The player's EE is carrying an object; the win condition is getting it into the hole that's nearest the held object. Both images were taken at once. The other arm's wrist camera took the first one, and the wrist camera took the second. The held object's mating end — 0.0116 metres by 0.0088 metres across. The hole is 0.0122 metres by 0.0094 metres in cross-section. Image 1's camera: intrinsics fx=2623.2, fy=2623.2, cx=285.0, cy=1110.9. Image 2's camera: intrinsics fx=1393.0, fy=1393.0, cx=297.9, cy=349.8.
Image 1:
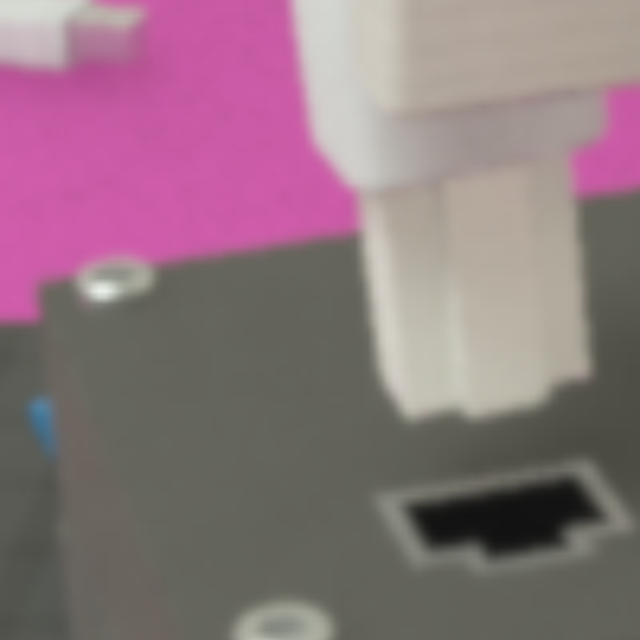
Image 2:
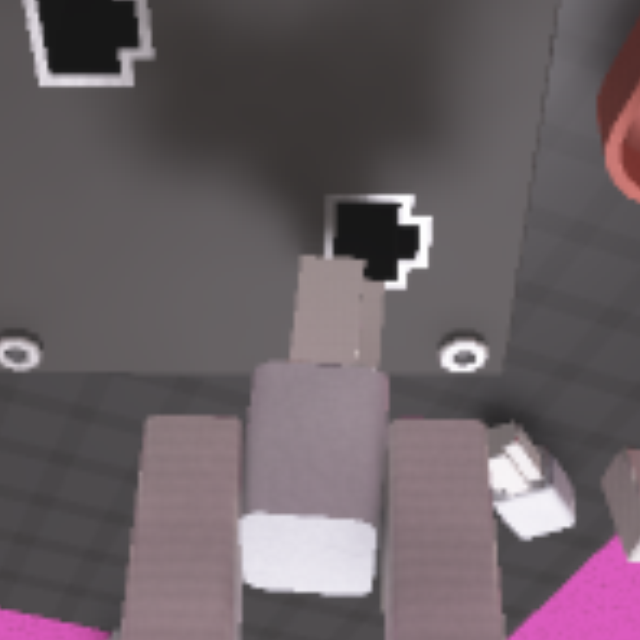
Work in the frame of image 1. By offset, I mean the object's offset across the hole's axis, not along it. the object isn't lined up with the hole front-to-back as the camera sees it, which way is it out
back, away from the camera
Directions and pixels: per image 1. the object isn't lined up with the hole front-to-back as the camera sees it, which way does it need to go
forward, toward the camera
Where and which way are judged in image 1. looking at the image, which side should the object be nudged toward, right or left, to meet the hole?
right
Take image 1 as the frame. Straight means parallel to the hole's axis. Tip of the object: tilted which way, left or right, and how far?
5° to the right
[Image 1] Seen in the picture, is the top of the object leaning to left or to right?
left
